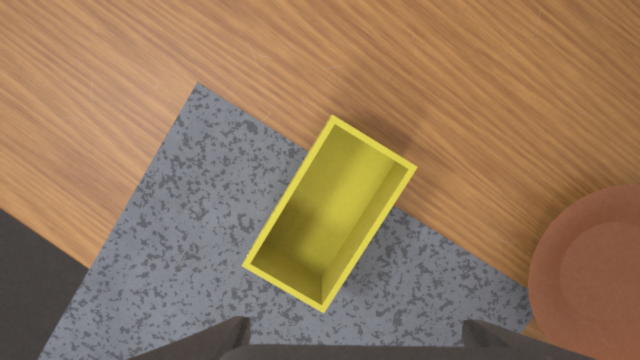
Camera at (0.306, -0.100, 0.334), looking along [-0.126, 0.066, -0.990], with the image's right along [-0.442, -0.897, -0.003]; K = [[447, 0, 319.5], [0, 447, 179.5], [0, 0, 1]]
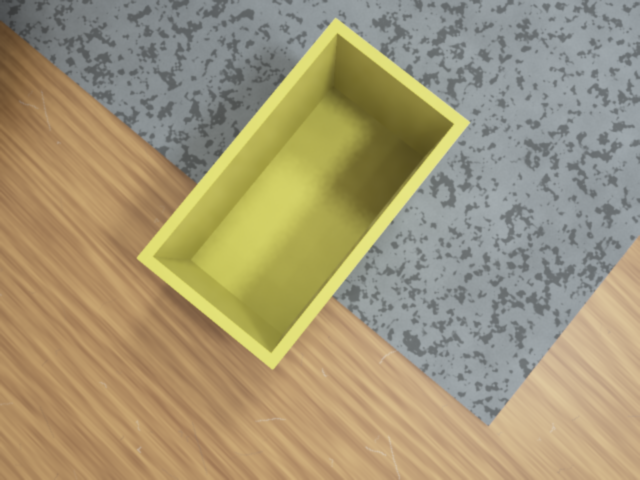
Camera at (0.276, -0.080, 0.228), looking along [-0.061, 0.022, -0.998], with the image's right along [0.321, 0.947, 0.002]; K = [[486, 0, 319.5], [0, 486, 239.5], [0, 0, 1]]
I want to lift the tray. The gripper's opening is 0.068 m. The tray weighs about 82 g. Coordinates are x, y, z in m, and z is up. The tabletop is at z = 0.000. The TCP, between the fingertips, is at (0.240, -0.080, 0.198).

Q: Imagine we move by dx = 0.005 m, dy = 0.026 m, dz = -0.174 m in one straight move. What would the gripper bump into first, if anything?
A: The tray

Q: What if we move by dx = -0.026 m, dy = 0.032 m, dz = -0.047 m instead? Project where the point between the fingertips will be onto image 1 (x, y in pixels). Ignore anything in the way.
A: (307, 357)
